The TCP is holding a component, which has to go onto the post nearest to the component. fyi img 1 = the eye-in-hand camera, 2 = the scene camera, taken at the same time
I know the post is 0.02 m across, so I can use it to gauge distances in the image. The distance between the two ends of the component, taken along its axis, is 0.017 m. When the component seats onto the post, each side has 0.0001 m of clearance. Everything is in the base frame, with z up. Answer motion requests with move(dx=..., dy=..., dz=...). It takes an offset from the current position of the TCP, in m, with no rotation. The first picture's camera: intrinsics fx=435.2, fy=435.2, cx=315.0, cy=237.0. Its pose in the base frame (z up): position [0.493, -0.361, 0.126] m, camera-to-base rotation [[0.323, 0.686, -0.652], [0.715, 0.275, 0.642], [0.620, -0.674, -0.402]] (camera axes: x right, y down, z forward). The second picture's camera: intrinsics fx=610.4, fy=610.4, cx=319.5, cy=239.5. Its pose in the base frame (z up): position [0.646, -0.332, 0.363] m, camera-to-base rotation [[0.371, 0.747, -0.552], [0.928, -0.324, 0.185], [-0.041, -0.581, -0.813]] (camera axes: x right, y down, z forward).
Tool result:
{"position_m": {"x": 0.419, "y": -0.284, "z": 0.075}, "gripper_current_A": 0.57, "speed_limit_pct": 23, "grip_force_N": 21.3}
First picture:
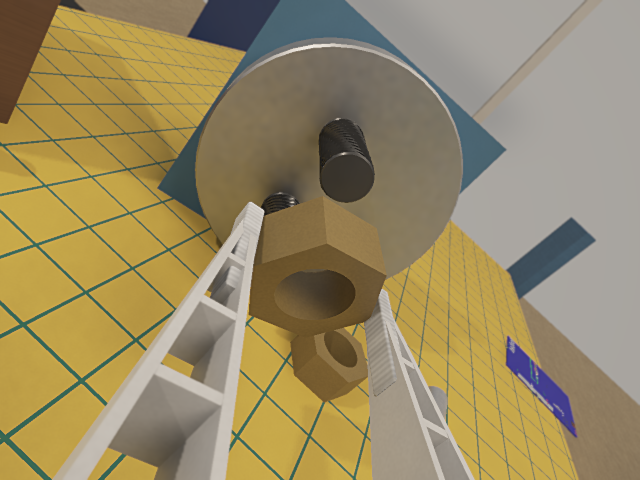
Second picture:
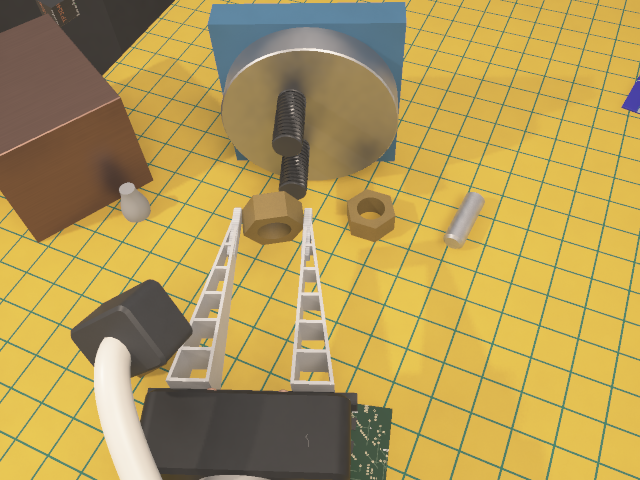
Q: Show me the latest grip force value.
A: 21.3 N
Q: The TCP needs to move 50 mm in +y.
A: move(dx=0.000, dy=0.050, dz=0.000)
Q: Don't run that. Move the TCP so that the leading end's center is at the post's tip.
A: move(dx=-0.033, dy=0.023, dz=0.010)
